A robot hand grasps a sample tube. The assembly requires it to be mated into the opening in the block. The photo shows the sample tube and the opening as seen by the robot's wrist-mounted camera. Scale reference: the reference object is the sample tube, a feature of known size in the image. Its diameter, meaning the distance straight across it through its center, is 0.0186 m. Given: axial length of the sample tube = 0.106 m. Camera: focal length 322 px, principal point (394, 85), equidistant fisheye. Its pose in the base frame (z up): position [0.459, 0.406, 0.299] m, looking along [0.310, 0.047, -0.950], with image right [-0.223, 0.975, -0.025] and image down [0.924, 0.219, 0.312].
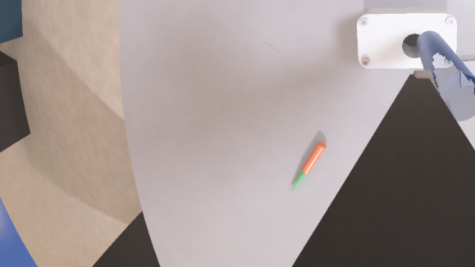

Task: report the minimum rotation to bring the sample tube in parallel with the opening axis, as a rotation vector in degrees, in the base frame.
[1, 0, 0]
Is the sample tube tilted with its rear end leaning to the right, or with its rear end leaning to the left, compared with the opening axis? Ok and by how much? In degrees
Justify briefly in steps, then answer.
Leading end at (429, 43)
50 mm back along its center line: (439, 61)
If it were straight, that would be at (437, 61)
The difference has a component of 2.3 px to the right
At about 1.87 px/mm, that's 2.3 / 1.87 = 1.2 mm
Its rear end leans asin(1.2 / 50) = 1° that way, so its leading end points to the left
Answer: 1° right
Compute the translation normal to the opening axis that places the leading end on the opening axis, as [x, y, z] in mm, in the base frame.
[8.4, -7.5, 0.0]
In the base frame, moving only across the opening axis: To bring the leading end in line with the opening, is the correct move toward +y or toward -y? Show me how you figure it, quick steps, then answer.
Move to the right ≈ -9.1 mm, along [-0.22, 0.97, 0.00]
Move toward the bottom of the picture ≈ 6.6 mm, along [0.97, 0.22, 0.00]
y: -9.1 × 0.97 + 6.6 × 0.22 = -7.4 mm
Answer: -y
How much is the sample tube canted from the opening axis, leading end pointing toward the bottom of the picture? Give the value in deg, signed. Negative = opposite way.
0
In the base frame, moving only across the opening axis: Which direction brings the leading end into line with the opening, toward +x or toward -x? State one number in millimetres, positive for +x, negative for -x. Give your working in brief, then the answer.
Move to the right ≈ -9.1 mm, along [-0.22, 0.97, 0.00]
Move toward the bottom of the picture ≈ 6.6 mm, along [0.97, 0.22, 0.00]
x: -9.1 × -0.22 + 6.6 × 0.97 = 8.4 mm
Answer: 8.4
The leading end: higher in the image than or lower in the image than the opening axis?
higher
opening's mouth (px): (414, 46)
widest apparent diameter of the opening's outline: 25 px
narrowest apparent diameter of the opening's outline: 25 px
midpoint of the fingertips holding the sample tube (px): (452, 82)
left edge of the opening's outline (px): (402, 46)
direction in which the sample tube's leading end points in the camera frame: [0.00, -0.31, 0.95]
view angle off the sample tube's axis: 12°
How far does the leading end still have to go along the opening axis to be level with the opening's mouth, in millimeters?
Can't tell exactly when looking along the axis: probably 13 to 38 mm. A look from the side would help.
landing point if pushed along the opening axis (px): (427, 37)
